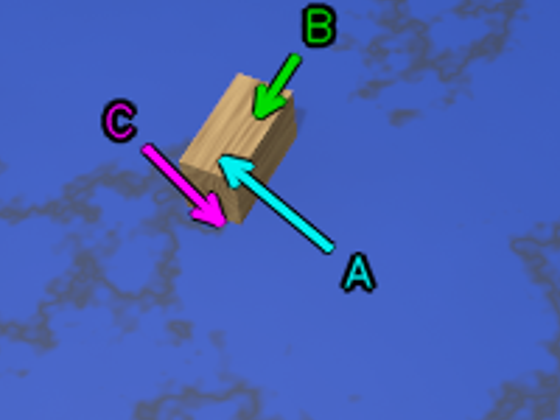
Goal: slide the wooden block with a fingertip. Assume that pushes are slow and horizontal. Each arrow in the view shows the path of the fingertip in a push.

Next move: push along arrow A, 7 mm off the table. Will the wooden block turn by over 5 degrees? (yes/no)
yes
